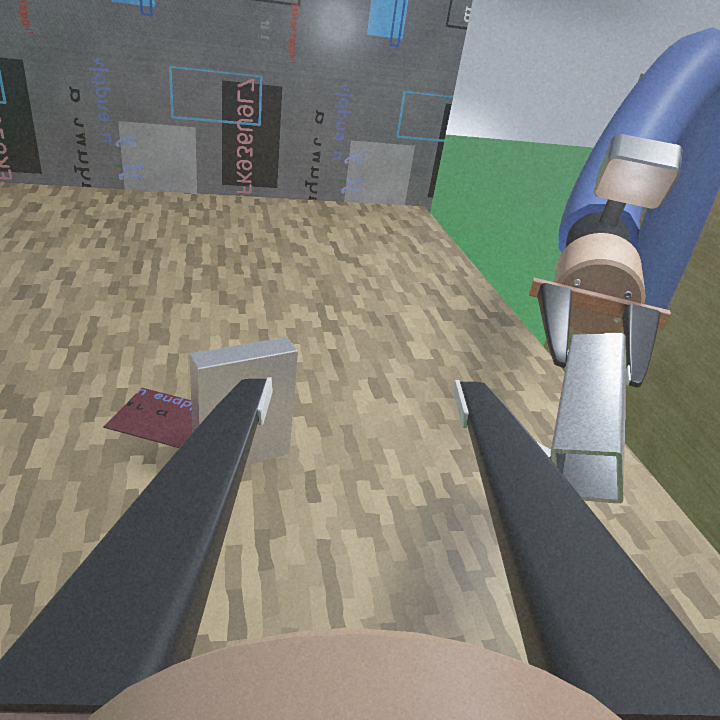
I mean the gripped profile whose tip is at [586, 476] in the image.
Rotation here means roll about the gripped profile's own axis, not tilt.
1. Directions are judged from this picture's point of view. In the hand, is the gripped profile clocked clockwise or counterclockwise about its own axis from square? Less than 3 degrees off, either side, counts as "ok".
counterclockwise
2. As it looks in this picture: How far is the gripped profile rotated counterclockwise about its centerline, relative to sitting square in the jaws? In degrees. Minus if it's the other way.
21
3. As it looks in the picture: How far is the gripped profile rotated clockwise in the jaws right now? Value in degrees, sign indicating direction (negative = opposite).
-21
